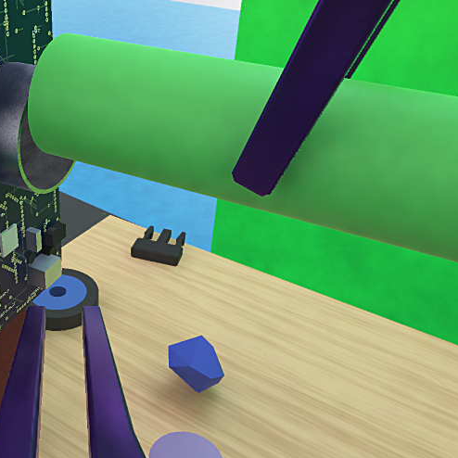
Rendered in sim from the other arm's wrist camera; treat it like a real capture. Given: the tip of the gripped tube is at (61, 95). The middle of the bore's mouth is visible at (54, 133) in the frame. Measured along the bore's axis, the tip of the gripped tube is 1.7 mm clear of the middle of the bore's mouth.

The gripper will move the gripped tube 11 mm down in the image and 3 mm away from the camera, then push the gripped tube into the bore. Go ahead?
Yes. It's already straight, so go ahead.
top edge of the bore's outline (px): (65, 74)
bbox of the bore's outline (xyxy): [19, 74, 83, 189]
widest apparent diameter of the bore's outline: 117 px
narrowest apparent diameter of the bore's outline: 60 px
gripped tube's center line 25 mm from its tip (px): (140, 112)
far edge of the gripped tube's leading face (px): (87, 102)
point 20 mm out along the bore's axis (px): (114, 146)
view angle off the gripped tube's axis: 60°
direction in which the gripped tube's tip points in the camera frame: [-0.86, -0.29, 0.42]
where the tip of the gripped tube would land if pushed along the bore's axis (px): (56, 94)
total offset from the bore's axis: 11 mm
